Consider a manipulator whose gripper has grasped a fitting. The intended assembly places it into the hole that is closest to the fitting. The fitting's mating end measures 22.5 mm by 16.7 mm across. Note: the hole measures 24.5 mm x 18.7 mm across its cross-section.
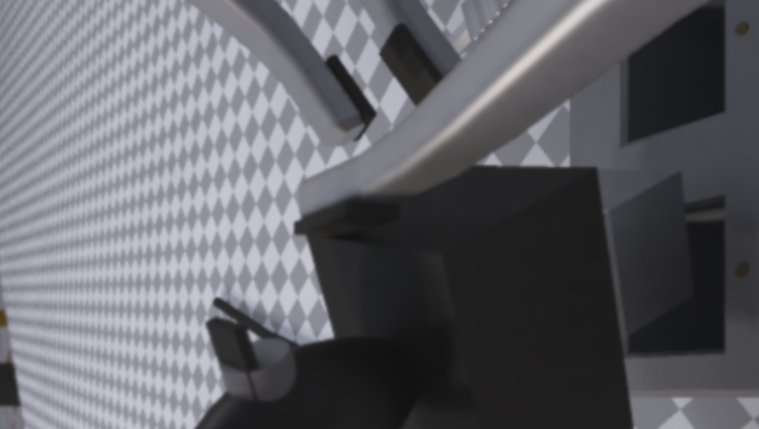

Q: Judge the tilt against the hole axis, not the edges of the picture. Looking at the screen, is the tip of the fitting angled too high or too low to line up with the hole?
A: Too high
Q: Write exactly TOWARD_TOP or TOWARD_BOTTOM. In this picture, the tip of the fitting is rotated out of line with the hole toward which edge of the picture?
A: TOWARD_TOP
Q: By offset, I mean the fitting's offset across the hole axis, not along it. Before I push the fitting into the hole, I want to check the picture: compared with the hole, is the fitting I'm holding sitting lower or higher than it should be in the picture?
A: higher
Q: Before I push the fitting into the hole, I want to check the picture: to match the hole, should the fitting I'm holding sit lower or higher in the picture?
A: lower
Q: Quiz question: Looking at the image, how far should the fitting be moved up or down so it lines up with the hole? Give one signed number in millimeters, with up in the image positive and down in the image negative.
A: -8.9 mm
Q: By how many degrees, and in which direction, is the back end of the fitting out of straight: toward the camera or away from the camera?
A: 6°, toward the camera
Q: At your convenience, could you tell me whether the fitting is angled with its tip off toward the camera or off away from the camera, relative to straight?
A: Away
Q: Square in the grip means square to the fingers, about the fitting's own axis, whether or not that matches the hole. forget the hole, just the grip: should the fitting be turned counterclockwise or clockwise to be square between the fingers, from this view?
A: counterclockwise
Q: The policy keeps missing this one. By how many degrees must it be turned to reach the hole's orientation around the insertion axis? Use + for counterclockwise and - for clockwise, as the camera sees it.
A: 16°
